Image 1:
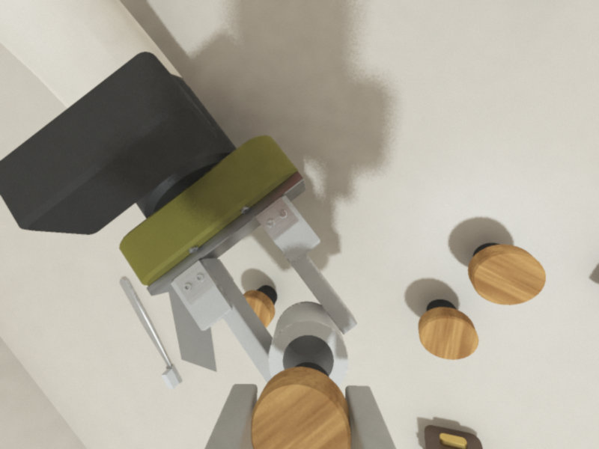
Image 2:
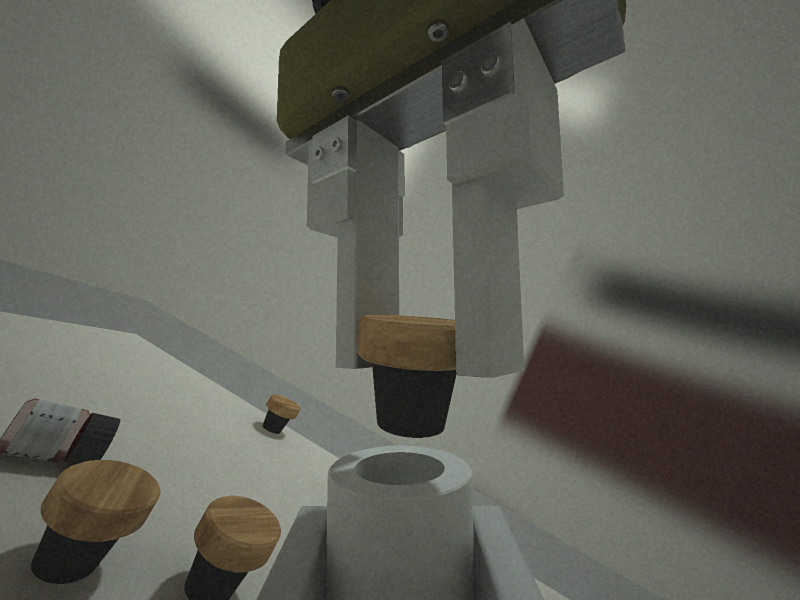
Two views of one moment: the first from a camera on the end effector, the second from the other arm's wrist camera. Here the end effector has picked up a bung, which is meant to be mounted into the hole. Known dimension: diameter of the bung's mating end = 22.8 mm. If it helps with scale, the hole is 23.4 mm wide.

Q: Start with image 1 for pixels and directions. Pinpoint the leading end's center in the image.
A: x=309, y=385
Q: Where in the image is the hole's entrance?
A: x=308, y=360
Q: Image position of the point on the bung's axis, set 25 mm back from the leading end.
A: x=300, y=426
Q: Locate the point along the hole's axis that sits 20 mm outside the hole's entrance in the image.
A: x=309, y=387
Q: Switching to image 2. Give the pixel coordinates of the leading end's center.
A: x=410, y=423
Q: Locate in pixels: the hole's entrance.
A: x=399, y=466
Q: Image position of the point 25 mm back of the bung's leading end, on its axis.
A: x=416, y=333
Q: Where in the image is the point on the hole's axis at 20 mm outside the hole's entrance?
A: x=399, y=388
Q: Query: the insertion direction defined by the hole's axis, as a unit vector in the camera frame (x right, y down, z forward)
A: [0.01, 0.99, -0.11]
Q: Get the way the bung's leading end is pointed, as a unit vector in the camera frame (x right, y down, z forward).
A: [-0.07, 1.00, 0.02]
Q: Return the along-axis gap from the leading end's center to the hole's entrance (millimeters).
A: 9.8 mm
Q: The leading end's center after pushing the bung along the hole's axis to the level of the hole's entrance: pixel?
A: x=411, y=460
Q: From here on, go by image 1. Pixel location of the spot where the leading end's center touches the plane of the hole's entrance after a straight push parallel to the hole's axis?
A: x=308, y=372
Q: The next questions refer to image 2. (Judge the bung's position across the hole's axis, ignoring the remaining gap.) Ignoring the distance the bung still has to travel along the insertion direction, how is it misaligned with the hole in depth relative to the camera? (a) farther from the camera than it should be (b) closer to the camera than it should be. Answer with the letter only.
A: a
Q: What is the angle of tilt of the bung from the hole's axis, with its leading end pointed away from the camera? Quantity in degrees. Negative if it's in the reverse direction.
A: 7
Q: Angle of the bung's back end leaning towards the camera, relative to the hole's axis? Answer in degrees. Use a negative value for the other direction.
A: 7
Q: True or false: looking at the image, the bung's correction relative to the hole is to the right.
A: False
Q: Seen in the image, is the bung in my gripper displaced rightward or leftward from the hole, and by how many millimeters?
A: Rightward, 3.0 mm
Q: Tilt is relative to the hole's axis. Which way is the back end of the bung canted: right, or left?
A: It's canted right.
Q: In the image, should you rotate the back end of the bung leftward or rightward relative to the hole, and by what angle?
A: Leftward, 4°
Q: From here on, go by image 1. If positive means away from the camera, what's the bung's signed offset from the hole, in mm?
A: +5.2 mm
